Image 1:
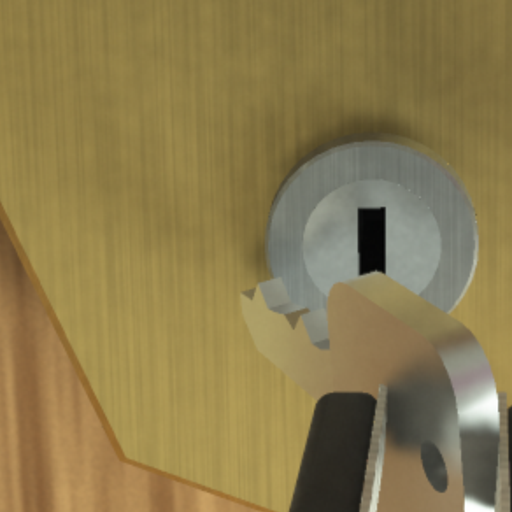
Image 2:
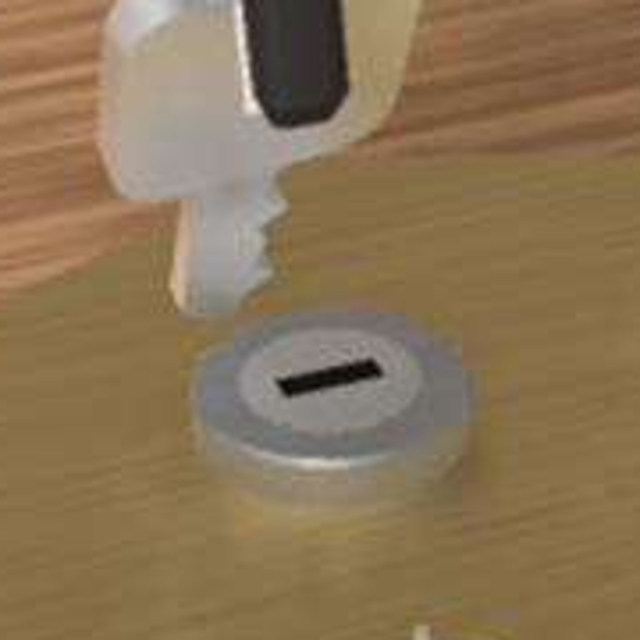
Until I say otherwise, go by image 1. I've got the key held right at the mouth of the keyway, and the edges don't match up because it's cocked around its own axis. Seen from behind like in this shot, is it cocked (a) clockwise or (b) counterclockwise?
b
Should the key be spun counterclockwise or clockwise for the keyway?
Clockwise
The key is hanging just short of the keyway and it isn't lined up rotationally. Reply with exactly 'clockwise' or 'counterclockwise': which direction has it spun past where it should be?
counterclockwise
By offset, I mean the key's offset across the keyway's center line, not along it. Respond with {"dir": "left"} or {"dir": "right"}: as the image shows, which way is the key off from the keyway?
{"dir": "left"}
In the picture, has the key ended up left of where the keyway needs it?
Yes
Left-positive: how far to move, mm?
-10.7 mm
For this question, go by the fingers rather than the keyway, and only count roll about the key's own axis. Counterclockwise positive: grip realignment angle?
-9°
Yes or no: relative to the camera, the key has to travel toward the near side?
Yes
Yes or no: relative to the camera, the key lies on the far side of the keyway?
Yes
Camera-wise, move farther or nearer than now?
Nearer
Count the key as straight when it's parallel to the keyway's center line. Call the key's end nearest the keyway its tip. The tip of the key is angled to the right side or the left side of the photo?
It is angled to the left side.
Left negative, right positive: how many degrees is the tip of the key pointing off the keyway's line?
-29°
